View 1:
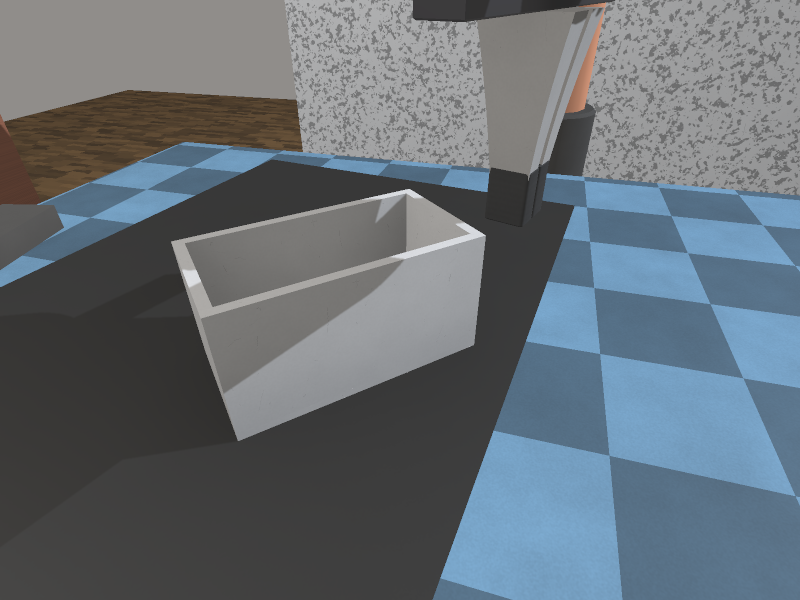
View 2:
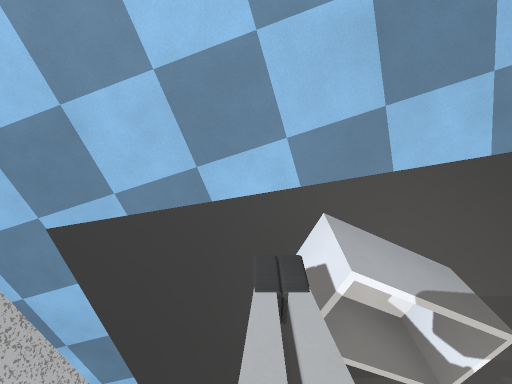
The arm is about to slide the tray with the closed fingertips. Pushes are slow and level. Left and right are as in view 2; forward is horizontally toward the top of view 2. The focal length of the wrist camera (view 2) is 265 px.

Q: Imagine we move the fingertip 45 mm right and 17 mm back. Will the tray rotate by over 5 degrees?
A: Yes

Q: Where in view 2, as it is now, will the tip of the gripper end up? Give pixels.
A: [371, 296]

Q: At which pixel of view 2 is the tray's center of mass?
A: [379, 296]

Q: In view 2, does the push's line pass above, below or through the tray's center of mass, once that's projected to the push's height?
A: Above it

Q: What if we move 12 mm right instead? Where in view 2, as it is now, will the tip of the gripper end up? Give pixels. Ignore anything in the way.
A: [304, 269]

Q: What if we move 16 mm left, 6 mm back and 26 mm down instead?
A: [244, 245]

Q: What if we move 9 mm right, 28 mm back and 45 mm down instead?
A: [283, 256]

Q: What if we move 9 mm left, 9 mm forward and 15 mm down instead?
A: [256, 234]

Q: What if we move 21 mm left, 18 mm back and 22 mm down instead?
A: [235, 268]

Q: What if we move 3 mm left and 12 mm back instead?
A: [270, 289]
